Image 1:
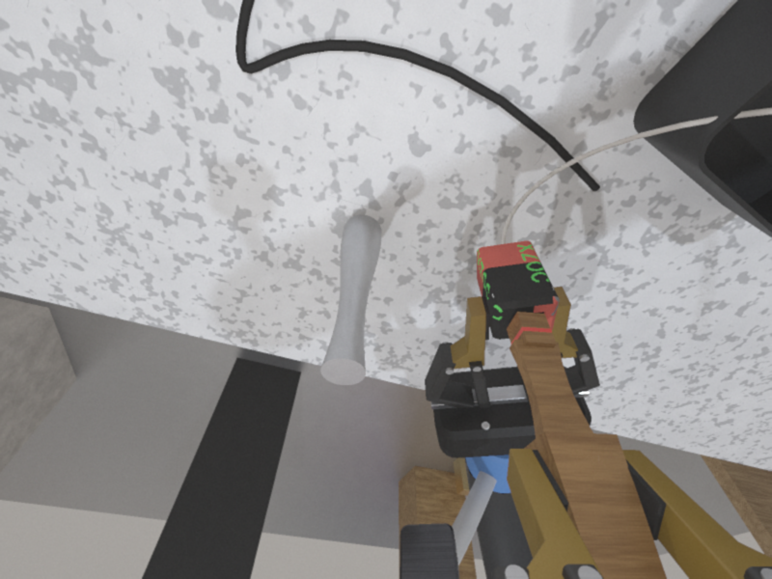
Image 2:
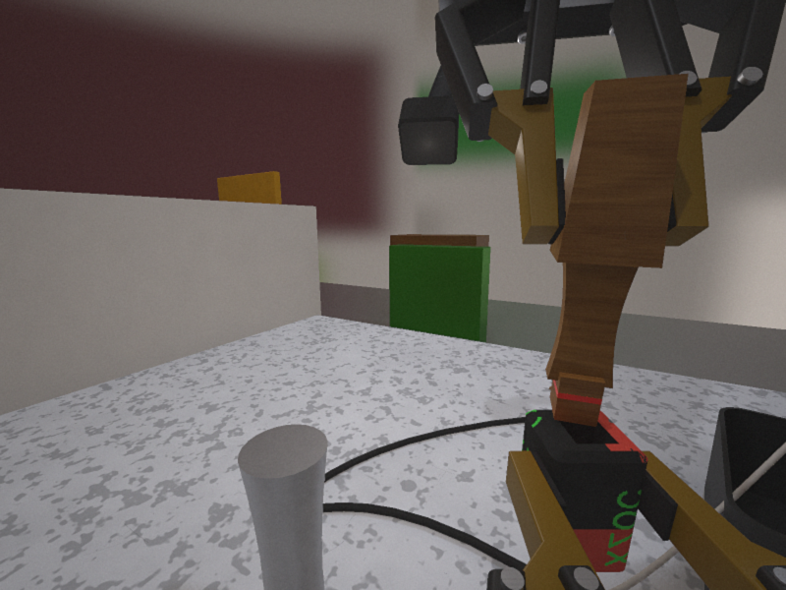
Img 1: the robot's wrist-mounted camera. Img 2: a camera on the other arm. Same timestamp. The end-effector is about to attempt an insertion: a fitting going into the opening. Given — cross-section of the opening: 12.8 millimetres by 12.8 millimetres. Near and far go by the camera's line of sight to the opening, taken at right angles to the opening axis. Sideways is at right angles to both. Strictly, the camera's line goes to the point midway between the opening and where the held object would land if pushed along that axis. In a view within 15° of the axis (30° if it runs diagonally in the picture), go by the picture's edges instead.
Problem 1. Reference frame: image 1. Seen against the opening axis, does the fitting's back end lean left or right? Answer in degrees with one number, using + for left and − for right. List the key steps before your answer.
Tip at x=524, y=320
50 mm back along its center line: x=565, y=438
If it were straight, that would be at x=567, y=435
The difference has a component of 3.2 px left
At about 3.2 px/mm, that's 3.2 / 3.2 = 1.0 mm
Its back end leans asin(1.0 / 50) = 1° that way, so its tip points right
Answer: +1
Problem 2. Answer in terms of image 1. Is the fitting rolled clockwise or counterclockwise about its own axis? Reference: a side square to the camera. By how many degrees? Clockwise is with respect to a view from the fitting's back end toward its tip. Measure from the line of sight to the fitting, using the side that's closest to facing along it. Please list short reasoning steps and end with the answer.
Across its tip, its midline runs from x=512, y=320 to x=537, y=321
Square to the camera, that would run from x=511, y=324 to x=538, y=317
So it's rolled about 33° clockwise
Answer: Clockwise, 33 deg
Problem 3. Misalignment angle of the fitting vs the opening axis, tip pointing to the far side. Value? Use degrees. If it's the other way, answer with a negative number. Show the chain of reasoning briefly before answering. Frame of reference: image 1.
If it were straight, the fitting would be seen about 53° from end-on
It's seen about 56° from end-on
Its back end leans 56 - 53 = 3° to the far side, so its tip points to the near side
Answer: -3
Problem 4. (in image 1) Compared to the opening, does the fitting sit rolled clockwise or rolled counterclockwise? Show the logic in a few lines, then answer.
Across its tip, its midline runs from x=512, y=320 to x=537, y=321
Matched to the opening, that would run from x=511, y=322 to x=538, y=319
So it's rolled about 17° clockwise
Answer: Clockwise
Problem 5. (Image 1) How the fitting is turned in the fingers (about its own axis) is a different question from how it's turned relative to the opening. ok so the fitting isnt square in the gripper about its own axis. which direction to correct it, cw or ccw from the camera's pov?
ccw
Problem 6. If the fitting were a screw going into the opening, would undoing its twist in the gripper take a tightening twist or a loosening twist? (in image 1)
It would take a loosening twist of 7 degrees.
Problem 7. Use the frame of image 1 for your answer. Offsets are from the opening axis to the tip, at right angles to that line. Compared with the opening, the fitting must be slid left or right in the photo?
Right
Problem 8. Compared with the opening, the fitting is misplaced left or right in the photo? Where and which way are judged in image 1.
Left
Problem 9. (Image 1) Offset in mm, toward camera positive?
6.0 mm
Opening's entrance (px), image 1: x=528, y=323
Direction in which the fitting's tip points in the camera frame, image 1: [0.00, -0.74, 0.68]
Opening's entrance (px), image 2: x=587, y=429
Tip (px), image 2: x=571, y=412
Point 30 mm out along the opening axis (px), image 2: x=601, y=340
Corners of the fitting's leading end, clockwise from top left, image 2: x=550, y=399, x=587, y=404, x=595, y=426, x=554, y=419
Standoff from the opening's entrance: 2.7 mm
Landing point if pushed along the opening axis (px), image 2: x=570, y=419
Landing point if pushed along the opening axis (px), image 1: x=523, y=316
